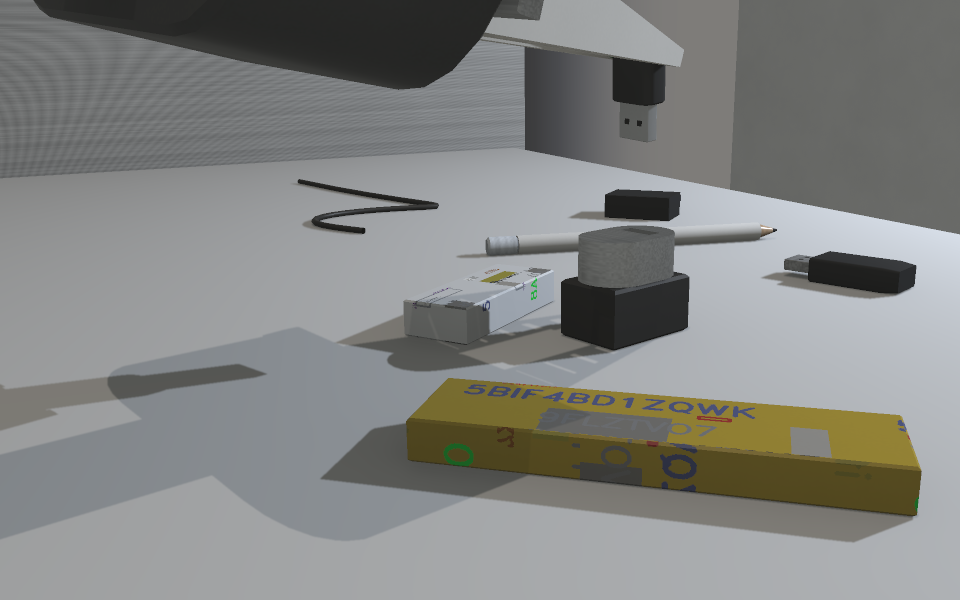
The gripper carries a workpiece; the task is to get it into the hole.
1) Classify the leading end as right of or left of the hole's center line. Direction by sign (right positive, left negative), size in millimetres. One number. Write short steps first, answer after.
Leading end at (637, 138), hole at (640, 231)
Gap along the axis ≈ 29.8 mm
Pushed straight in, it lands at (635, 230)
Its miss has a component of 4.4 px left
Scale that way ≈ 3.08 px/mm
Offset = 4.4 / 3.08 = 1.4 mm
=> -1.4

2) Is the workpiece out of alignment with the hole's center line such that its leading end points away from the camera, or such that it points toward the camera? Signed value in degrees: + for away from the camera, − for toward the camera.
8
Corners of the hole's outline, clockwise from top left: (620, 229), (630, 227), (660, 232), (649, 234)
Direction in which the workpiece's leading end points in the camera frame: [0.05, 0.92, 0.38]
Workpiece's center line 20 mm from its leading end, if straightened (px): (639, 74)
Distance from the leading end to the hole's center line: 2.6 mm
